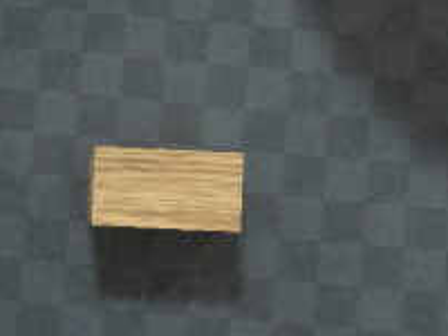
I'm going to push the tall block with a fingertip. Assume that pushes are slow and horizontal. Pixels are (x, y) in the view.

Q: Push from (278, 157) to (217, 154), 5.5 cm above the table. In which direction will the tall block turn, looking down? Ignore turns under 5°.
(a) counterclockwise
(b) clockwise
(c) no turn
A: a
